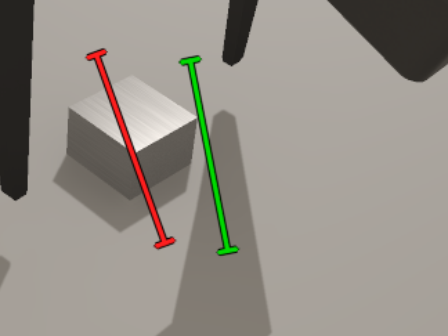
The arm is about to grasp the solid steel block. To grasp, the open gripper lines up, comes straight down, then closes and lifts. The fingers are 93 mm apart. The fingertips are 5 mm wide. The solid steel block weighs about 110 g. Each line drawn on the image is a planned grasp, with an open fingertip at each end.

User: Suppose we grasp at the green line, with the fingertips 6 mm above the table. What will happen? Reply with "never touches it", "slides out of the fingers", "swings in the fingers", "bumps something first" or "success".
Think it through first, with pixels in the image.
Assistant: Open fingertips: (190, 60) and (227, 250)
Way in: clear.
Between the pads: nothing. They close 2 mm to the side of it.
Answer: never touches it
